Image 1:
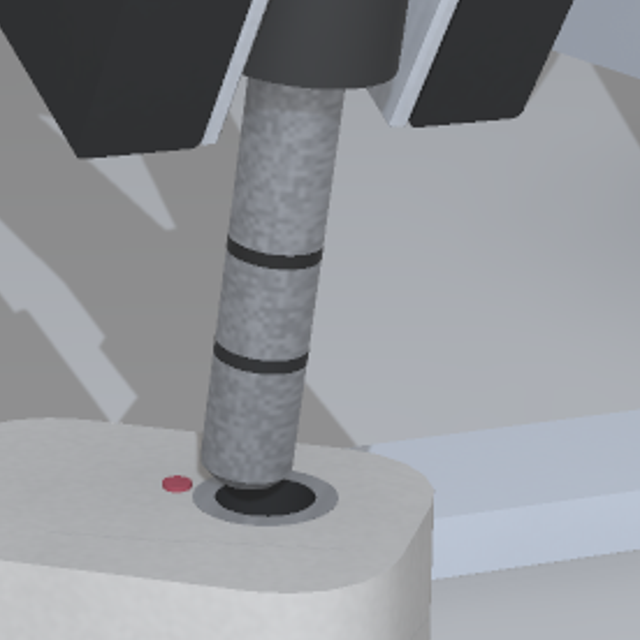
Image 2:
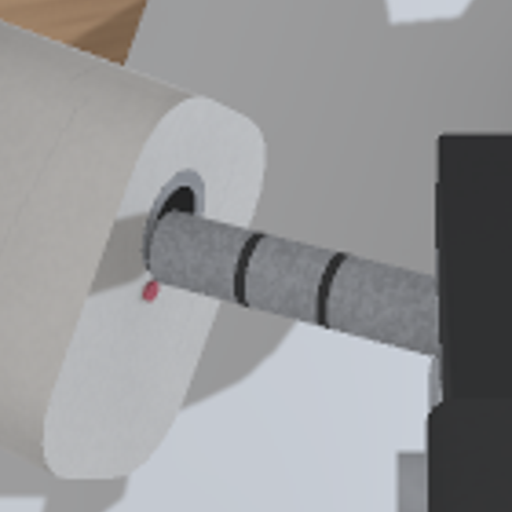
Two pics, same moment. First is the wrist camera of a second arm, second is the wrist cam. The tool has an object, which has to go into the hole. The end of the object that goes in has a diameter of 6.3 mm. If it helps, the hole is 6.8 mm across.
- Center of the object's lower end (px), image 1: (244, 475)
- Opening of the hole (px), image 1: (265, 497)
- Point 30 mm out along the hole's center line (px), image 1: (269, 63)
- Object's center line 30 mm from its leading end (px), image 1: (299, 56)
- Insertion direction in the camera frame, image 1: [0.00, 0.93, 0.36]
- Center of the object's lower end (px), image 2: (157, 244)
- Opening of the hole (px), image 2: (173, 223)
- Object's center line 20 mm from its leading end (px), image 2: (370, 300)
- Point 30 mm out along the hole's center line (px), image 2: (480, 348)
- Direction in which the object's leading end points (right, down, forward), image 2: [-0.91, -0.27, 0.31]
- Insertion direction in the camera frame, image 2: [-0.87, -0.39, 0.32]
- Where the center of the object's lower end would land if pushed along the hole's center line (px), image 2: (153, 242)
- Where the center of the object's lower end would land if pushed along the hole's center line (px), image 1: (244, 480)
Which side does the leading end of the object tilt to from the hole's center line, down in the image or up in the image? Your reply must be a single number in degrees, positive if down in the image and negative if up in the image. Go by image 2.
+7
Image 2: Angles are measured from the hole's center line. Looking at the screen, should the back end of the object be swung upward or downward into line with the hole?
downward
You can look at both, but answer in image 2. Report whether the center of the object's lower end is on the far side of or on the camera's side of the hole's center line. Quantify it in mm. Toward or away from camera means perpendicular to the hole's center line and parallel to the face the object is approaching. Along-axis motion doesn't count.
Camera's side, 2 mm
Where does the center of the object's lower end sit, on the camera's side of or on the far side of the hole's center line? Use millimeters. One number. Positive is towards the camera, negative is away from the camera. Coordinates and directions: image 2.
+2
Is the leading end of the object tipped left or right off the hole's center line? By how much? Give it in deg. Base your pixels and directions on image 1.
Left, 6 deg
